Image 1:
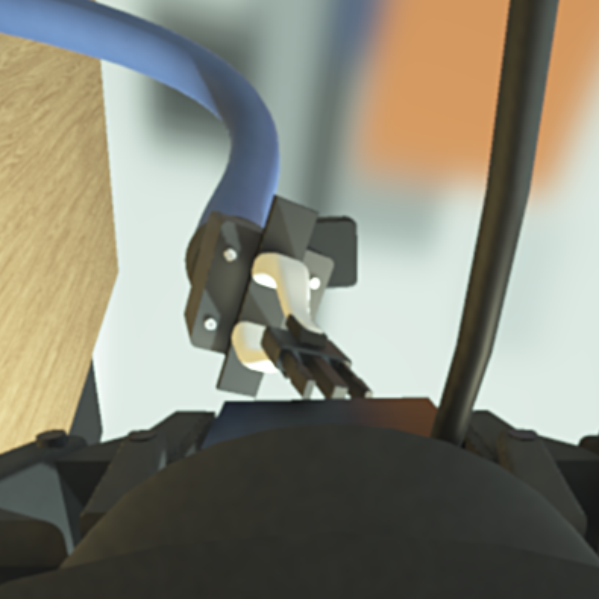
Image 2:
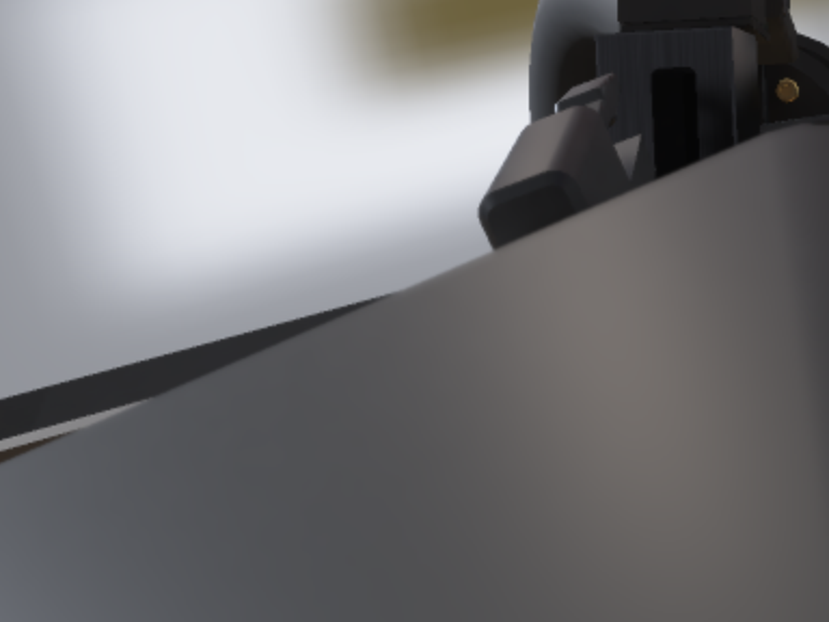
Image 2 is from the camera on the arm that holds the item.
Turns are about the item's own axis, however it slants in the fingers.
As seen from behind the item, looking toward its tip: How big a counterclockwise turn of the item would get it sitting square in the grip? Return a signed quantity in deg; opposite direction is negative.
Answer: +2.6
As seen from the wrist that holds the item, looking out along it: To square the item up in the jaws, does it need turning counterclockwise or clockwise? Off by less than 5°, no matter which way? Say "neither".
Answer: neither
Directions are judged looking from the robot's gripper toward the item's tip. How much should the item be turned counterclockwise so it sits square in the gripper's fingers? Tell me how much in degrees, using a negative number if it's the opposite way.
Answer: +2.6
